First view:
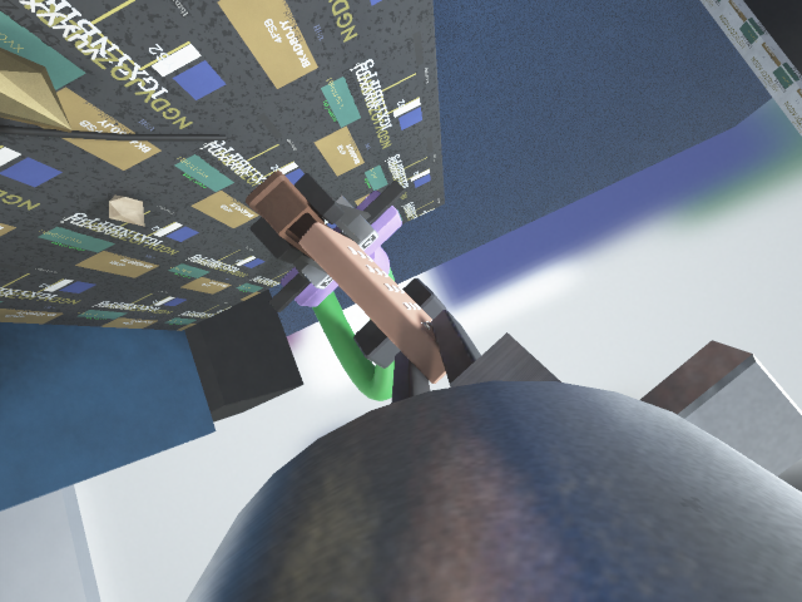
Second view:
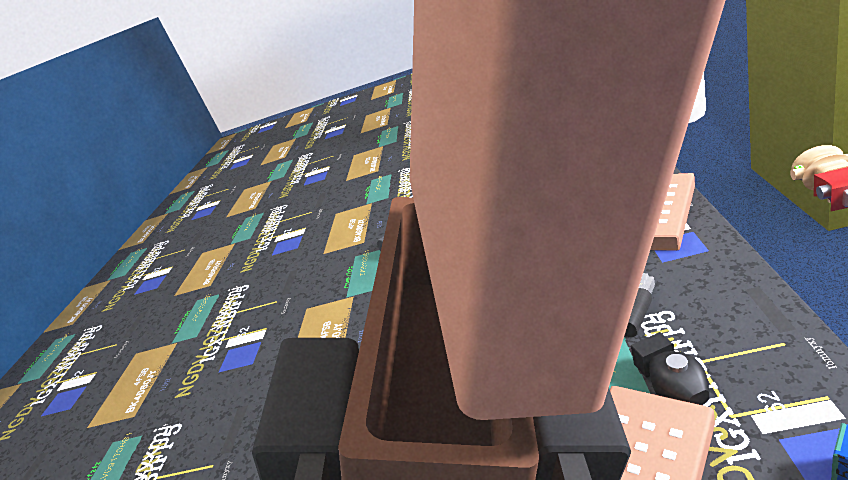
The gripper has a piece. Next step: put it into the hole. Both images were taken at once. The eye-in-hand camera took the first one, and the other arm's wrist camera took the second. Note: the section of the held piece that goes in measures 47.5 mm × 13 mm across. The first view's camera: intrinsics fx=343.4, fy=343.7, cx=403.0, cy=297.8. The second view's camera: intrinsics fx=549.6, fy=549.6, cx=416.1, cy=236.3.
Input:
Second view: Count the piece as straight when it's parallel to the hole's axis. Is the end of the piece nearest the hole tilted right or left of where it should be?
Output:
left

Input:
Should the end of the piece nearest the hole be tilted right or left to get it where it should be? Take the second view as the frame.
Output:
right

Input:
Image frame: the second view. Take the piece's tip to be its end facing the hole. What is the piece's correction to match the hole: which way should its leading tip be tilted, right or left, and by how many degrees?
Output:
Right, 2 degrees

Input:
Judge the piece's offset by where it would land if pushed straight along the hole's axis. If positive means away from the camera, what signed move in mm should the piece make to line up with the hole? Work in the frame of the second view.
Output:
+1 mm

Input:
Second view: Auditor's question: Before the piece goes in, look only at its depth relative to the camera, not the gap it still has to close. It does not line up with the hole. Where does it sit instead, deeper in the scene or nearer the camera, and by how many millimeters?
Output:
Nearer the camera, 1 mm

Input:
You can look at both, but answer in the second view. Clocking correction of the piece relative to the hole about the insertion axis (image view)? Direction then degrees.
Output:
CW 9 deg

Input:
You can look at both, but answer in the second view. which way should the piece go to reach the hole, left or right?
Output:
left

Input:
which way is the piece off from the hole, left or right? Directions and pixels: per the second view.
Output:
right
